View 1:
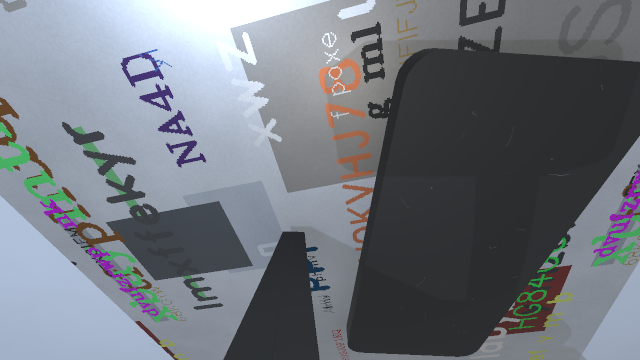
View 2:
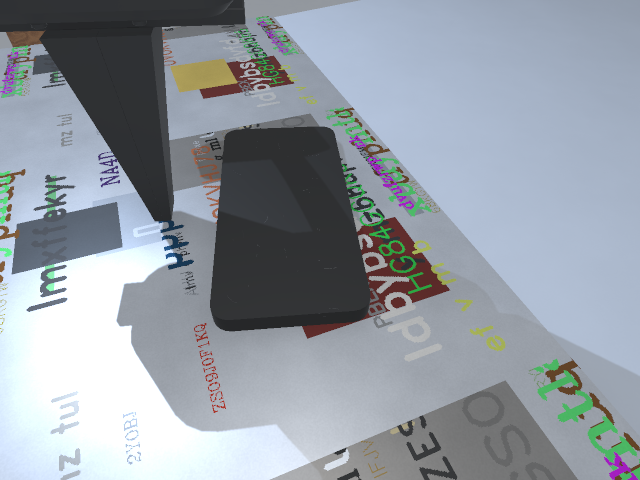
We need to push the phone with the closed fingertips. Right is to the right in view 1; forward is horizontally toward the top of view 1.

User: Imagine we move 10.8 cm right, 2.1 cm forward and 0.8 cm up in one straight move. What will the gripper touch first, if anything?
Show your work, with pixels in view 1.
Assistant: Path of the gripper's tip: (294, 243) to (601, 218)
Height above the table: 0.4 cm to 1.2 cm
After 2.7 cm, a finger hits the phone at (367, 258).
Answer: The phone
